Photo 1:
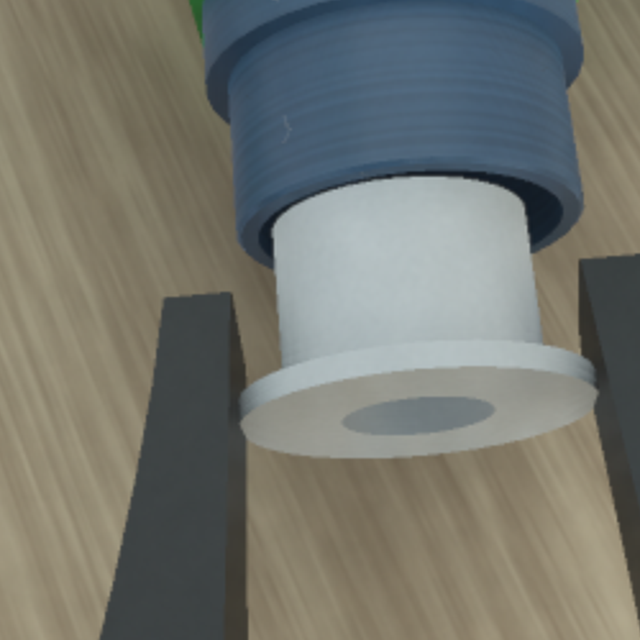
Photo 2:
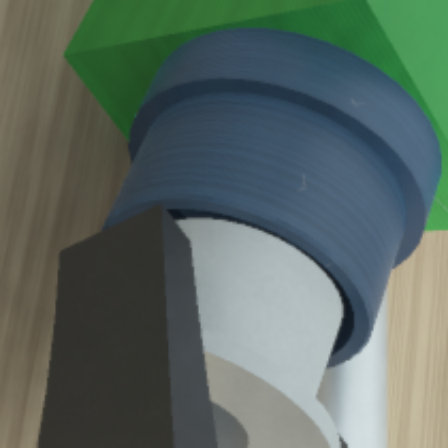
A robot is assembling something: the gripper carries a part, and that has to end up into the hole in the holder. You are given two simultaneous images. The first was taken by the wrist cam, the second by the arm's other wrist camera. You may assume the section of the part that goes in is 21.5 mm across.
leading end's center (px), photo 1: (398, 224)
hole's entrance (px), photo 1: (410, 229)
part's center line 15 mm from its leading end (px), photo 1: (416, 398)
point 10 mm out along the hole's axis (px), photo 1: (422, 341)
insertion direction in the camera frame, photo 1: [-0.07, -0.89, 0.45]
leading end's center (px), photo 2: (240, 285)
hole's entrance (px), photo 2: (231, 290)
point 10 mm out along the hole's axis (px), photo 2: (199, 370)
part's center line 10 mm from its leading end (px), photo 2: (209, 365)
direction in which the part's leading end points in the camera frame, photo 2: [0.37, -0.73, 0.58]
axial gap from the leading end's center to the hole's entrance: 0 mm
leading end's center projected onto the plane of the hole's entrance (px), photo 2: (241, 284)
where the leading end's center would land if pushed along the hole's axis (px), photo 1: (398, 222)

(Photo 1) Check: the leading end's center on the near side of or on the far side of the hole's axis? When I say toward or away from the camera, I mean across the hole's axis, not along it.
near side

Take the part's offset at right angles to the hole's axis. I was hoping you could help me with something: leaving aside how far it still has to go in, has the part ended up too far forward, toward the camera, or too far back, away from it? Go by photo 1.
forward

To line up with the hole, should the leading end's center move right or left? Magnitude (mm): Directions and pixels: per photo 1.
right, 1 mm

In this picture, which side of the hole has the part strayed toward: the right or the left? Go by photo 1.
It has strayed toward the left.

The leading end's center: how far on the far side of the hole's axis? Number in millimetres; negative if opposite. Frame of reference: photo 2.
-2
